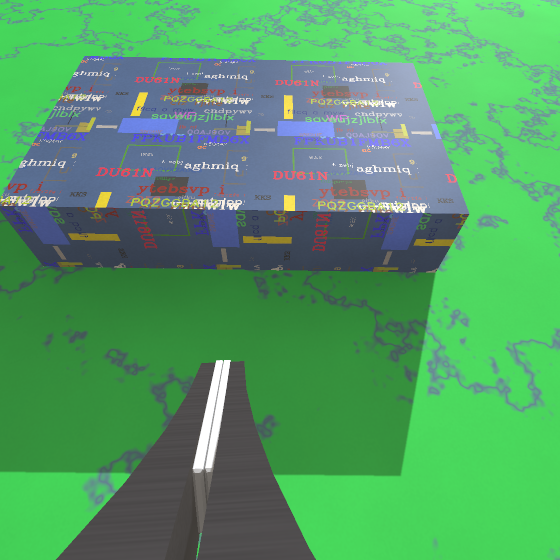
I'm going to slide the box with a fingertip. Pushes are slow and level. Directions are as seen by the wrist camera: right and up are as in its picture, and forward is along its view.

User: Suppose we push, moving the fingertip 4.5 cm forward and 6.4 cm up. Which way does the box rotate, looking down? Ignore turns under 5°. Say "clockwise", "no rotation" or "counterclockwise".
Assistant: no rotation

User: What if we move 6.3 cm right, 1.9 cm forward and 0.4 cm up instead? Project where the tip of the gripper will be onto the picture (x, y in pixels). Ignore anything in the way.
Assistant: (443, 351)

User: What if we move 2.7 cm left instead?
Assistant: (117, 382)

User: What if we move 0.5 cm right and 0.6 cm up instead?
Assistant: (242, 357)
